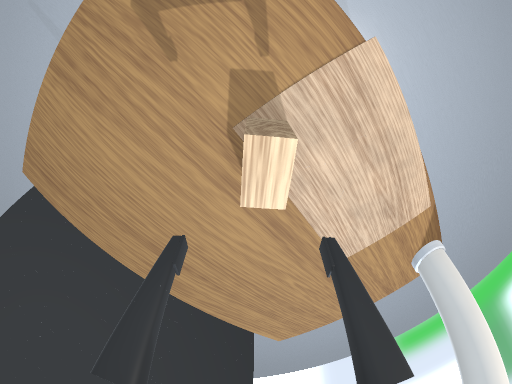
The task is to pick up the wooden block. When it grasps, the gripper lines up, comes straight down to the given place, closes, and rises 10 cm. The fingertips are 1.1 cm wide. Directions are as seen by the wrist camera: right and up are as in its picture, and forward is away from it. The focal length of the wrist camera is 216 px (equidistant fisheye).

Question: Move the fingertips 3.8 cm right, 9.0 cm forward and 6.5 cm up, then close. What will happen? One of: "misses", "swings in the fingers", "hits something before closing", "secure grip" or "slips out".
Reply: hits something before closing
